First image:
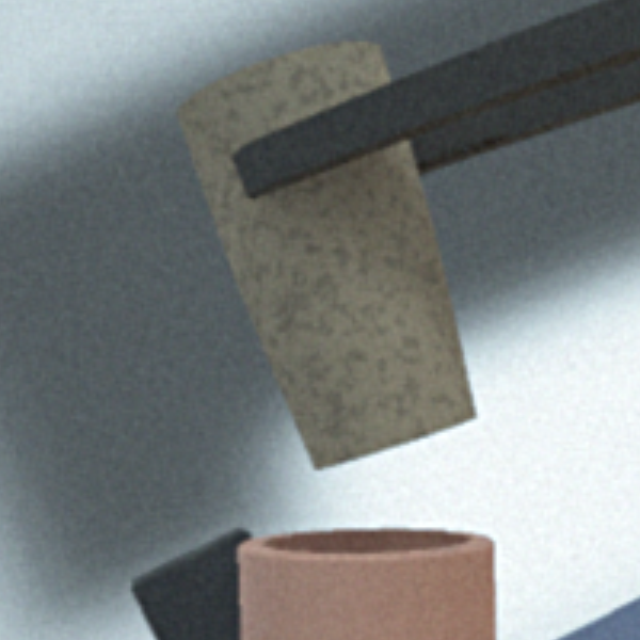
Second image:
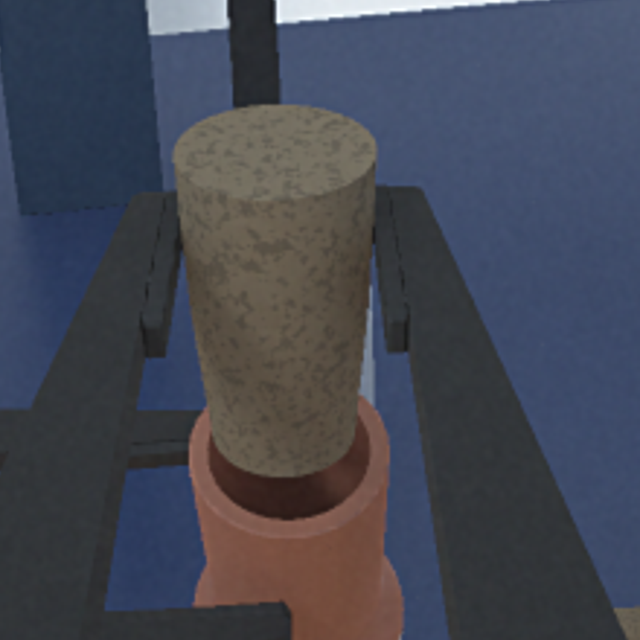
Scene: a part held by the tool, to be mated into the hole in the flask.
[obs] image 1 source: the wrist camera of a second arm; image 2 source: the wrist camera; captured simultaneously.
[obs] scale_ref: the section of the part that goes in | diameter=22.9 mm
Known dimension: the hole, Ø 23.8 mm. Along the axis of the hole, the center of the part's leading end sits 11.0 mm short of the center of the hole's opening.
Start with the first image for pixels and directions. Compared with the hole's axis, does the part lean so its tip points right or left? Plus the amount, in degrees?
17° right

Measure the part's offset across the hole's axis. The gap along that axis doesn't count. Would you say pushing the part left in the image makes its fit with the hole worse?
No

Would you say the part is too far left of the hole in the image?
No
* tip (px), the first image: [396, 443]
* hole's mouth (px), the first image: [367, 540]
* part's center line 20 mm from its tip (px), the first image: [342, 275]
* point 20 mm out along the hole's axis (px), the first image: [363, 364]
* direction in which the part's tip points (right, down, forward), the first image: [0.30, 0.94, 0.16]
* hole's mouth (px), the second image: [288, 449]
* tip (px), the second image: [283, 429]
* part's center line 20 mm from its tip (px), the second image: [279, 311]
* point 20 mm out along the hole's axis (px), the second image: [284, 370]
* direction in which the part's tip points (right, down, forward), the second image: [0.00, 0.91, 0.43]
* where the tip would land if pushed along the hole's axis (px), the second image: [286, 470]
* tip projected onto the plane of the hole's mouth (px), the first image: [398, 540]
